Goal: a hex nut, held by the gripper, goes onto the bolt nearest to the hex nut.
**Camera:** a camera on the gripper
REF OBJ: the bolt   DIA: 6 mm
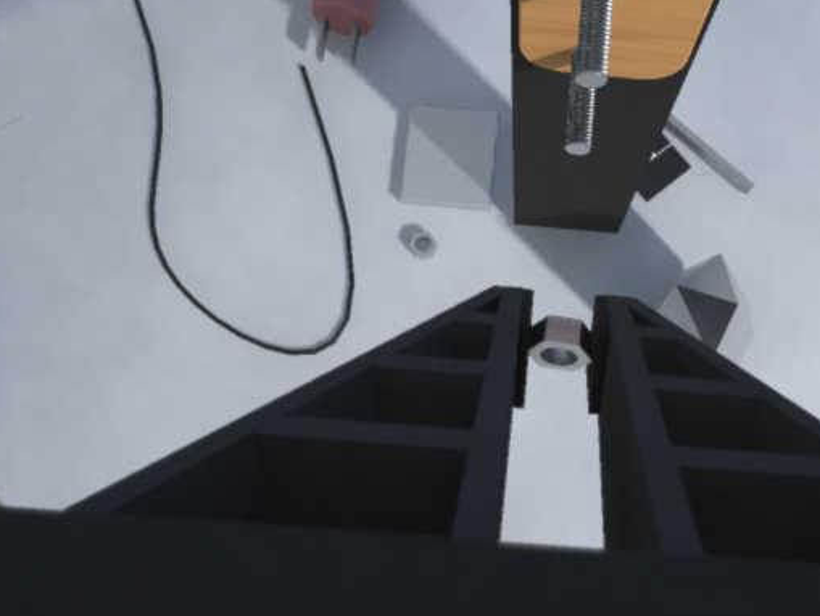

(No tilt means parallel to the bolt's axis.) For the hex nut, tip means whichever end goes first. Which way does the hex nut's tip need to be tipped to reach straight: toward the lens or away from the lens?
Toward the lens, by 19°.

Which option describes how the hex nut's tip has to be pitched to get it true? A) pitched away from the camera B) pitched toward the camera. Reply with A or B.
B

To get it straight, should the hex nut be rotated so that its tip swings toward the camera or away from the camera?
Toward the camera

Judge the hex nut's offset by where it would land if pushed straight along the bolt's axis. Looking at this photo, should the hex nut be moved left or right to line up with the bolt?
It should be moved right.

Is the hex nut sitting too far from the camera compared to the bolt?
No

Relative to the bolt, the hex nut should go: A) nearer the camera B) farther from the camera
B

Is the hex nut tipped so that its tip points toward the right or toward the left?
Its tip points toward the right.

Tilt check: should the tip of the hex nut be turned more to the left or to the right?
left

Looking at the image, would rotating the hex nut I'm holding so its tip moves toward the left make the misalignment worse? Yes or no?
No
